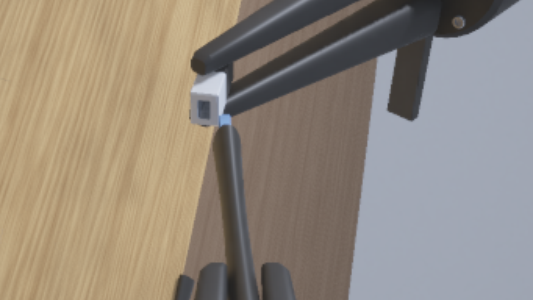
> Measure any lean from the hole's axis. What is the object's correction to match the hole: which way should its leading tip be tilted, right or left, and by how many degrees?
Right, 14 degrees
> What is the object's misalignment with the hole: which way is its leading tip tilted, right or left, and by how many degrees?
Left, 14 degrees
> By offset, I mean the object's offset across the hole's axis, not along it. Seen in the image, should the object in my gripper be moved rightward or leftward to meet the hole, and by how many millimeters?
Leftward, 5.9 mm
